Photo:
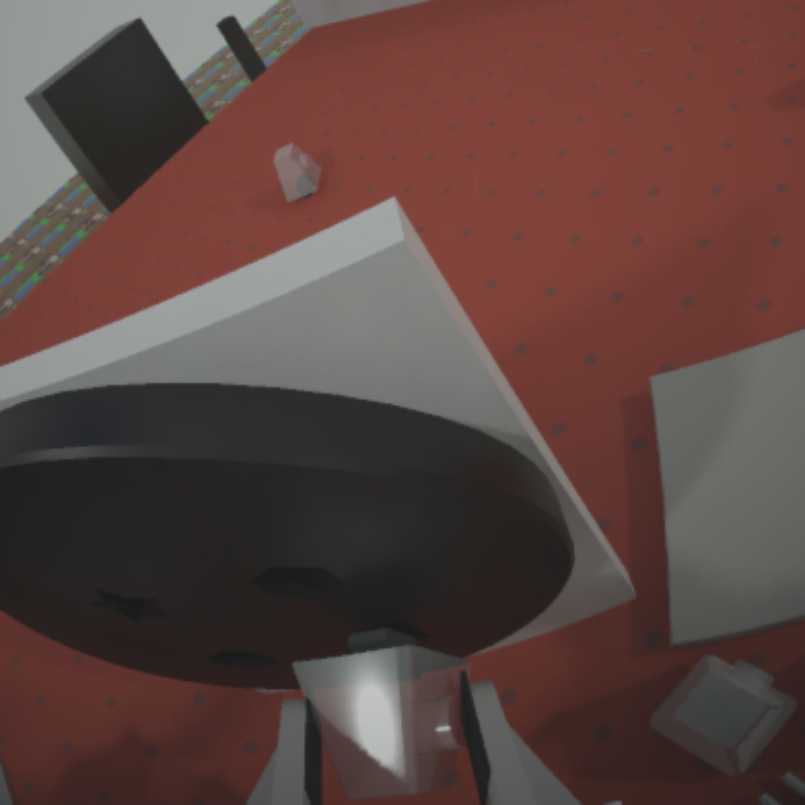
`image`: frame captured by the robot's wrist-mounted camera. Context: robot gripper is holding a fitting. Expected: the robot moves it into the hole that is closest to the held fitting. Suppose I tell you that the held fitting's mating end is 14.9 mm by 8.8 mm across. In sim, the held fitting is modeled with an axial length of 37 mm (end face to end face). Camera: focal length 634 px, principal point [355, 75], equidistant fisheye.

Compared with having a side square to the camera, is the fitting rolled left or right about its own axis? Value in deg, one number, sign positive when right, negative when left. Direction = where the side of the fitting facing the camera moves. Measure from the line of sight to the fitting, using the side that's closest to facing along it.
-25
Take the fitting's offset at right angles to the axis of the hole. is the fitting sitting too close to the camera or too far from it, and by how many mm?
too close to the camera, 5.2 mm
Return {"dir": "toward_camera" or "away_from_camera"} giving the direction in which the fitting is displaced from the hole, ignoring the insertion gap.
{"dir": "toward_camera"}
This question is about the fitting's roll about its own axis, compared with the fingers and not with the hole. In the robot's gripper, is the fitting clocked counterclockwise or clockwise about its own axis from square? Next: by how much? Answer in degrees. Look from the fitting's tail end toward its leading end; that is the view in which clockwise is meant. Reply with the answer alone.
counterclockwise, 25 degrees
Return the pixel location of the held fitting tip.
[382, 636]
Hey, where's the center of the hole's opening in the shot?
[394, 634]
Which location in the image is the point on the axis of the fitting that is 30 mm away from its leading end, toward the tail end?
[397, 763]
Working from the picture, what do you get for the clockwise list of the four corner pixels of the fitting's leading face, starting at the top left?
[348, 634], [386, 627], [415, 637], [380, 644]
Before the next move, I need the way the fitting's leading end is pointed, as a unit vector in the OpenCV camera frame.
[-0.07, -0.43, 0.90]
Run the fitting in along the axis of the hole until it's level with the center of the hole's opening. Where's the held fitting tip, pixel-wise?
[382, 628]
